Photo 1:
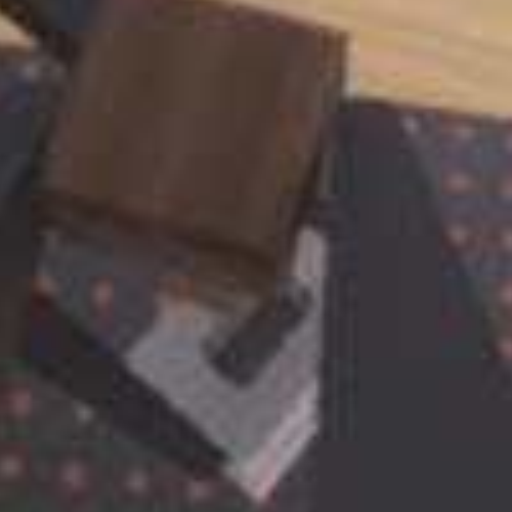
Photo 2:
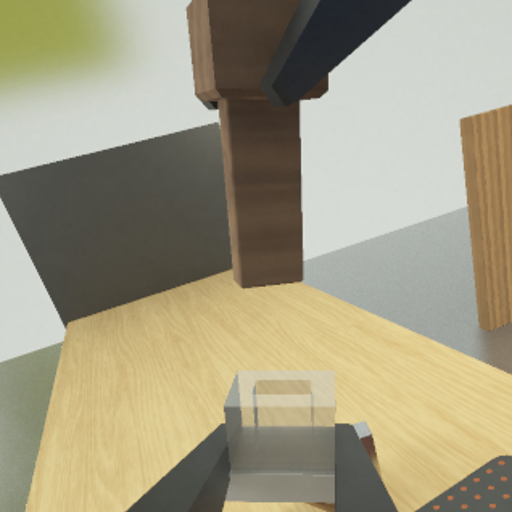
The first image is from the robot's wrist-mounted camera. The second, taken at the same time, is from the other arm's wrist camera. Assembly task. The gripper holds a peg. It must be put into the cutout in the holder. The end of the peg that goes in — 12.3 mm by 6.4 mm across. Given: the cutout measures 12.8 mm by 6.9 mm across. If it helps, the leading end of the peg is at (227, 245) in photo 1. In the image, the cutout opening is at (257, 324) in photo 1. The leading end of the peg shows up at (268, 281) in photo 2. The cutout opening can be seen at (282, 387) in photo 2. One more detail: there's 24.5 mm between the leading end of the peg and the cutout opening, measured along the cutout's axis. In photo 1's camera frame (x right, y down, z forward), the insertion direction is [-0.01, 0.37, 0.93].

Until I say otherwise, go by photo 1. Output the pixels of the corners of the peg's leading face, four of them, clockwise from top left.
(214, 173), (279, 191), (240, 319), (173, 300)
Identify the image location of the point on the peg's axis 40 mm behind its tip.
(194, 124)
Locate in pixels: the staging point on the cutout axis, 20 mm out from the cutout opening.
(248, 290)
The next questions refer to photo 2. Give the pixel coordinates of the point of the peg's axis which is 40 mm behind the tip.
(254, 22)
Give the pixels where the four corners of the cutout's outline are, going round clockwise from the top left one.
(255, 380), (312, 380), (311, 394), (251, 394)
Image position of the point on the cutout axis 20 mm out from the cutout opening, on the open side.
(278, 298)
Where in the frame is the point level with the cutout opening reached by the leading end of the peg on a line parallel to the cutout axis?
(275, 394)
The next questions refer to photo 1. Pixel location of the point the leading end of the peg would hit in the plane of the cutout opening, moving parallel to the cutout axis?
(240, 293)
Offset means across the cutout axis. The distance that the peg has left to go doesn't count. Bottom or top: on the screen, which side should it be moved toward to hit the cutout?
bottom
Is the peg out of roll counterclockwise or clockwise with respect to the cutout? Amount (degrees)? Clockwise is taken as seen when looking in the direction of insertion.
Counterclockwise, 22.9°
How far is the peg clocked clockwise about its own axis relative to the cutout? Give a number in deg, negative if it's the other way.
-22.9
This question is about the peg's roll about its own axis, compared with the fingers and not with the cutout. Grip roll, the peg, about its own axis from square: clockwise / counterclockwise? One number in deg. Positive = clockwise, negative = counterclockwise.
+13.6
